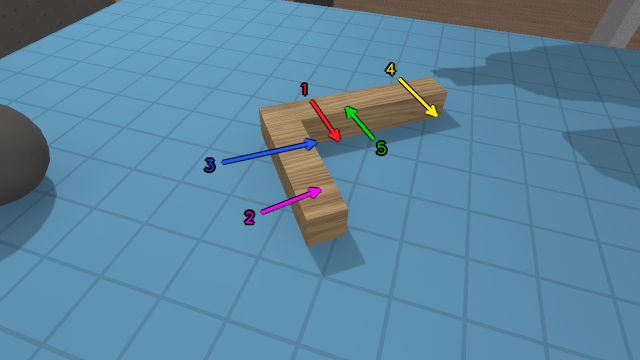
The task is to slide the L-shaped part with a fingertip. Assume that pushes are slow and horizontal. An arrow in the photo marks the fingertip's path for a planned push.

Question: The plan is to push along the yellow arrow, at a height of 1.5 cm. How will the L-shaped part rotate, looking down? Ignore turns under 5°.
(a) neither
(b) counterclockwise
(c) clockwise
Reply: c
